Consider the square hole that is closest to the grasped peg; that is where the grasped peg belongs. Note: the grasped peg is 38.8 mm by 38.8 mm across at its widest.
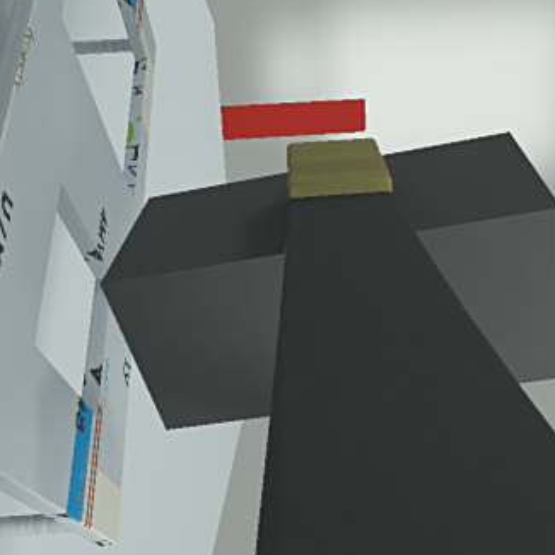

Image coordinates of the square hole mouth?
(80, 304)

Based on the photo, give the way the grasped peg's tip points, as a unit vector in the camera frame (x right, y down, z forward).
[-0.98, 0.15, 0.13]

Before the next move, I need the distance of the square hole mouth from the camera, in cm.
15.8 cm

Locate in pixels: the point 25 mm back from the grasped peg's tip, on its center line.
(262, 292)

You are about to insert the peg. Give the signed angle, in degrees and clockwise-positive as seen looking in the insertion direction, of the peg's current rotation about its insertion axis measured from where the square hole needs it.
+27°

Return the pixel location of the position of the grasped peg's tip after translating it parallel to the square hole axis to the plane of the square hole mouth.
(78, 314)

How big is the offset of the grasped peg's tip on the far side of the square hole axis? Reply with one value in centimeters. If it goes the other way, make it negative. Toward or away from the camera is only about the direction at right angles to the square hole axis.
-0.13

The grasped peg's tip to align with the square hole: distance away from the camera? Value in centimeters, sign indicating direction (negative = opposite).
0.13

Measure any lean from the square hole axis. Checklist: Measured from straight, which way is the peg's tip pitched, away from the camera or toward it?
The tip is pitched 9° away from the camera.

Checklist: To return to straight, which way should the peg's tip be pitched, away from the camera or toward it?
The tip should be pitched 9° toward the camera.

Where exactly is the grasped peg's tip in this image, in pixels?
(157, 309)

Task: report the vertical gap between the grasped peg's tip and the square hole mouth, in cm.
1.79

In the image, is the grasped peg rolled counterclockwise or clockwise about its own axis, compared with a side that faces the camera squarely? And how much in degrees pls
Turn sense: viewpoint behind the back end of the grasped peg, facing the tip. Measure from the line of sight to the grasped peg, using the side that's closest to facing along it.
32° counterclockwise

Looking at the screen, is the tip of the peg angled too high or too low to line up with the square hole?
Too low

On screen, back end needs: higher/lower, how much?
Lower, 5°
